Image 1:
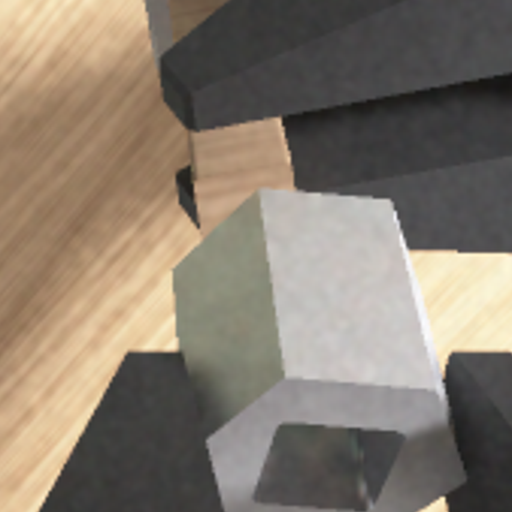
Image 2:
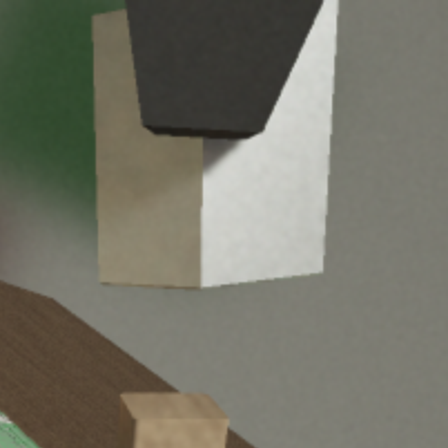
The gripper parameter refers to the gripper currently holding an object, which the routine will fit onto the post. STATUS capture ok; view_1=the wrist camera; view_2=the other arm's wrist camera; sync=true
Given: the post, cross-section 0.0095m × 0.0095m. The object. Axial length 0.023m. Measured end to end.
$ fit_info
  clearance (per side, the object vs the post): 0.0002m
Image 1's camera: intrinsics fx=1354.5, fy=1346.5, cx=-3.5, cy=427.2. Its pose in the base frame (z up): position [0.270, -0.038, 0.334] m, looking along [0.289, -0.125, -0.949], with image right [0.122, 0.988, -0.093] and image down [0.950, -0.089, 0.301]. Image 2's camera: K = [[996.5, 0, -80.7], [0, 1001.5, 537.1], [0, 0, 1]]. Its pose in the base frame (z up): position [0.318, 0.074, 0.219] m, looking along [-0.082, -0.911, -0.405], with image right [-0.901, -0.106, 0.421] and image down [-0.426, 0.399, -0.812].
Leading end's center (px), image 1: [296, 277]
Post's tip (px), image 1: [247, 212]
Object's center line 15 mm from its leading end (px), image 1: [315, 399]
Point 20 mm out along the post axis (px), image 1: [271, 339]
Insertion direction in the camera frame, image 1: [0.03, -0.68, 0.73]
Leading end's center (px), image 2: [211, 271]
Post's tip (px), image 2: [172, 405]
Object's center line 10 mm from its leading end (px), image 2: [213, 159]
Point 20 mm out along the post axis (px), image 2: [192, 202]
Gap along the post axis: 0.014 m
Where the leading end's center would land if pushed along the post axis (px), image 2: [196, 414]
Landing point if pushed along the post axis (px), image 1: [277, 191]
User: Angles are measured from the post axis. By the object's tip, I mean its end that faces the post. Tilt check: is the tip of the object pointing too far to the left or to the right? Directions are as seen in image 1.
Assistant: right
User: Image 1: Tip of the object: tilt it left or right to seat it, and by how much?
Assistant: Left by 2°
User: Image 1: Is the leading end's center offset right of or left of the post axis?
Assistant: Right
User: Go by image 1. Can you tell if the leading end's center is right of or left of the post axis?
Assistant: Right
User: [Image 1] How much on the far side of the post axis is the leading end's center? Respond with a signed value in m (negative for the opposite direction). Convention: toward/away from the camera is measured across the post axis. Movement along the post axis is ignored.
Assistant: -0.002
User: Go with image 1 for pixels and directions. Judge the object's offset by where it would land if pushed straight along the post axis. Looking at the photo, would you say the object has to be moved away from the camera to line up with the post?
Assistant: Yes
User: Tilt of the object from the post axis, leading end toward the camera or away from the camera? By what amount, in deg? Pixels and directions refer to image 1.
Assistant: Toward, 5 degrees
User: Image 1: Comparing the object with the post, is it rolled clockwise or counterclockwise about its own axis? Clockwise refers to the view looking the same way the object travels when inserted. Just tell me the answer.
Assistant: Clockwise
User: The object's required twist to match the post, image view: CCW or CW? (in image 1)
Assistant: CCW
